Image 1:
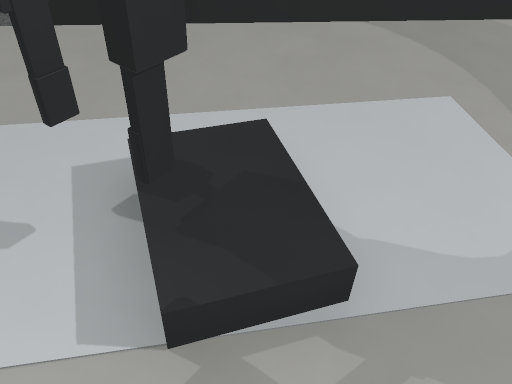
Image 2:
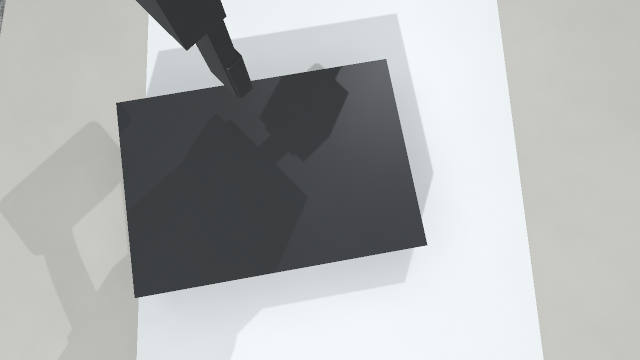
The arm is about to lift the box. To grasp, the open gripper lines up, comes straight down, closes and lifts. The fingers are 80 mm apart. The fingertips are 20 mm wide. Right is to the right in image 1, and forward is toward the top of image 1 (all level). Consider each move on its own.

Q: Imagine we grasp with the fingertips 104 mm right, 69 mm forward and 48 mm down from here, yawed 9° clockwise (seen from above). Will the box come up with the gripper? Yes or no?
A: No

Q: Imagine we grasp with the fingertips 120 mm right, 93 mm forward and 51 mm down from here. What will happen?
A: The fingers miss it, and close on air.

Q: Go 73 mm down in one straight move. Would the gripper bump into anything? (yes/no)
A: yes

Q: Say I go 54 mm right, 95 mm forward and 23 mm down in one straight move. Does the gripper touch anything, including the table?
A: No
